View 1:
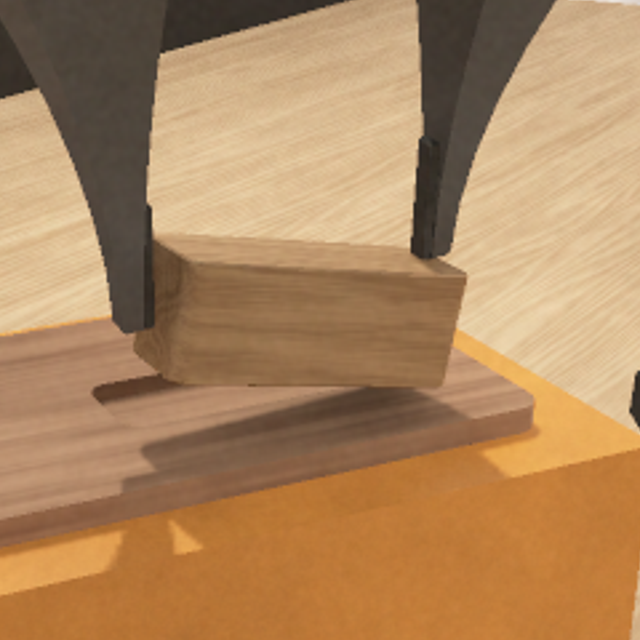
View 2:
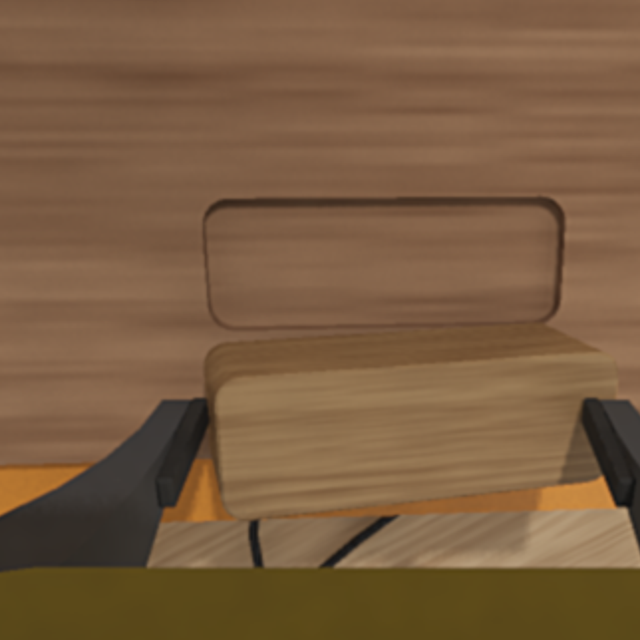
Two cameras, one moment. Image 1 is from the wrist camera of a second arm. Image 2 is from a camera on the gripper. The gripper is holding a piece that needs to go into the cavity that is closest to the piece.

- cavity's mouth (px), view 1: (244, 381)
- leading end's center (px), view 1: (290, 368)
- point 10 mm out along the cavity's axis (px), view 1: (245, 331)
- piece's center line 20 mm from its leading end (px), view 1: (311, 258)
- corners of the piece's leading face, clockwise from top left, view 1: (125, 347), (392, 353), (450, 388), (172, 385)
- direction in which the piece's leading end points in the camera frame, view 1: [-0.15, 0.94, 0.32]
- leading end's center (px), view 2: (388, 392)
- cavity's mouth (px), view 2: (386, 264)
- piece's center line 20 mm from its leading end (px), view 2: (427, 433)
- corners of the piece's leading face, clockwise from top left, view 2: (201, 343), (556, 321), (550, 436), (210, 468)
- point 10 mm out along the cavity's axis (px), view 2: (390, 275)
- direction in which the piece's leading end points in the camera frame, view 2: [-0.26, -0.29, 0.92]
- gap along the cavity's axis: 10 mm
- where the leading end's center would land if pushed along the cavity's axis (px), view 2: (384, 375)
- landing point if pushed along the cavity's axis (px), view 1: (288, 418)
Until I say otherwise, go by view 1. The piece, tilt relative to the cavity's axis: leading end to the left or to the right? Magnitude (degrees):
left, 9°
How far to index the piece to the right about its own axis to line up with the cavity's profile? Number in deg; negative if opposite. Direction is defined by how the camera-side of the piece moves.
0
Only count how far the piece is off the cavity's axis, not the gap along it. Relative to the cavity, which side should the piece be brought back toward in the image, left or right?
Left
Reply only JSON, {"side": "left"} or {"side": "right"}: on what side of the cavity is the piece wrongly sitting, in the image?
{"side": "right"}
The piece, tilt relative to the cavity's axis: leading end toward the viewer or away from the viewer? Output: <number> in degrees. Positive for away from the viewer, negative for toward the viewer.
-6
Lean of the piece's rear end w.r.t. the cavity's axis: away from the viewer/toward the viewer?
away
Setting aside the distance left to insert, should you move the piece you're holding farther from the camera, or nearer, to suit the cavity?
Farther
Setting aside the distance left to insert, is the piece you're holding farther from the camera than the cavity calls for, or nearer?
Nearer
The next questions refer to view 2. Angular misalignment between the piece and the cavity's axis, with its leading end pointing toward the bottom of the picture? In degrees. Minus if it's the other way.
1
